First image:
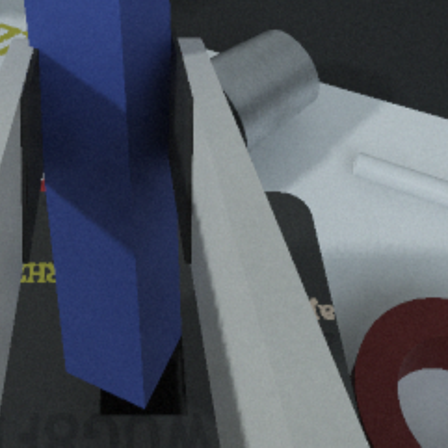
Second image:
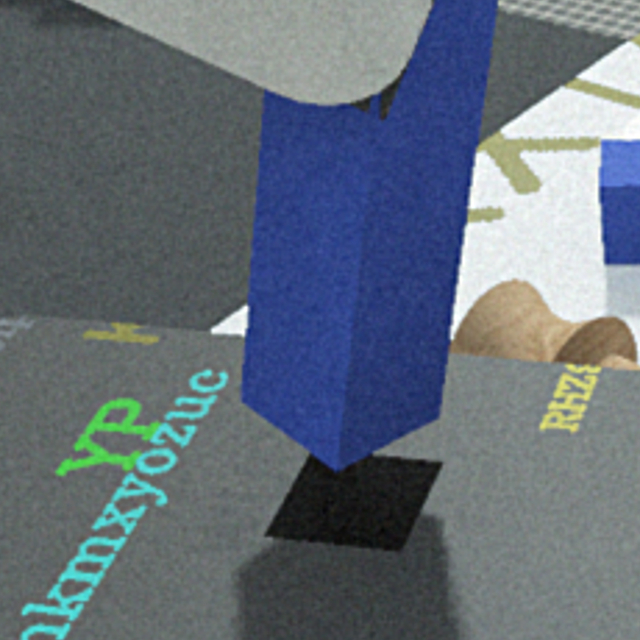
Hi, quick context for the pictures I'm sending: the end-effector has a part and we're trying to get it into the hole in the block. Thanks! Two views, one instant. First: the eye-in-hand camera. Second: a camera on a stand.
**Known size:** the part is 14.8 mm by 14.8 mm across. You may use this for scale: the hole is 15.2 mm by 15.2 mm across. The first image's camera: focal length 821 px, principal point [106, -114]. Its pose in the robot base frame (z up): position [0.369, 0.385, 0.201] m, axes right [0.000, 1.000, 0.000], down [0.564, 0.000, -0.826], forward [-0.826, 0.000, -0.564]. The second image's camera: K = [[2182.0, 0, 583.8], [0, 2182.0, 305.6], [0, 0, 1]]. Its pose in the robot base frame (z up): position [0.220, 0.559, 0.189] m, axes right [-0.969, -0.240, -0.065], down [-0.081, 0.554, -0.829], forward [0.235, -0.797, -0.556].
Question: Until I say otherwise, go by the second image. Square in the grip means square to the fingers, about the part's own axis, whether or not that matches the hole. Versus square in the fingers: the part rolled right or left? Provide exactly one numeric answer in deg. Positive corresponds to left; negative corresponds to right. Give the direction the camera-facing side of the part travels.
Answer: 28
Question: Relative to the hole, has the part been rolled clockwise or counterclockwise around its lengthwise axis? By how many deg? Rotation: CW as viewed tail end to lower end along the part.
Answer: clockwise, 28 degrees
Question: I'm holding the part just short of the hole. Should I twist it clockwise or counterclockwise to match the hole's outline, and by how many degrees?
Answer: Counterclockwise, 28 degrees.
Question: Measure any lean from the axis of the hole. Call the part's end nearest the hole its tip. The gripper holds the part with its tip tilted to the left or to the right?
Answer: The tip is tilted to the left.
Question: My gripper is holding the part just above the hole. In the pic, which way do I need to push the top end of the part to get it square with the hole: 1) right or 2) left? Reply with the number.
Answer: 2
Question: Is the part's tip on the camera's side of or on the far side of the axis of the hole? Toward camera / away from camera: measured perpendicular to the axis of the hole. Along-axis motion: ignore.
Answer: far side
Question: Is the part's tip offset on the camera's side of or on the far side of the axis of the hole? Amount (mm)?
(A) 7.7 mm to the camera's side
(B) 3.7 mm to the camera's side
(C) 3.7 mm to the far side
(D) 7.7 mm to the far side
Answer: C
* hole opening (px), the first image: [142, 369]
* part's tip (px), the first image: [124, 353]
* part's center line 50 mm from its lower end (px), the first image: [107, 117]
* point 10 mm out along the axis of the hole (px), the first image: [143, 341]
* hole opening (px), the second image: [355, 498]
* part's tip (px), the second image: [340, 409]
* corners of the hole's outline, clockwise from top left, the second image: [312, 448], [444, 461], [401, 552], [262, 536]
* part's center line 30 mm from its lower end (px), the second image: [367, 163]
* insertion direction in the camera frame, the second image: [0.07, 0.83, 0.56]
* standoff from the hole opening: 9.1 mm
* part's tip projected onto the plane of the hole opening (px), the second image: [351, 477]
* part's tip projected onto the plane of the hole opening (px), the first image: [124, 378]
